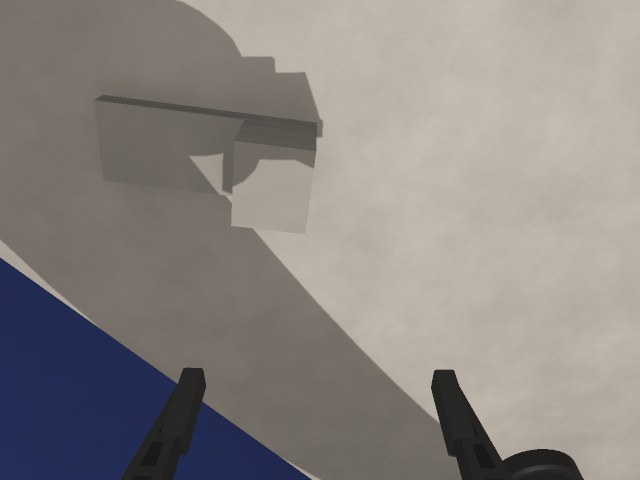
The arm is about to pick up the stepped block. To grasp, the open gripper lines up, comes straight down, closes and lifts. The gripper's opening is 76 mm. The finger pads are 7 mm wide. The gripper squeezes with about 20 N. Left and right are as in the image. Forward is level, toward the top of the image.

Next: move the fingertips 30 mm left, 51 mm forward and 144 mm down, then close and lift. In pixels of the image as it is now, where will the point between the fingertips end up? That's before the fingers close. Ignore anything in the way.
(265, 109)

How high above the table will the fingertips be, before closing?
37 mm

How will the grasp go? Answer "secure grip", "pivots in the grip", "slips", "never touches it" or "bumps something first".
never touches it
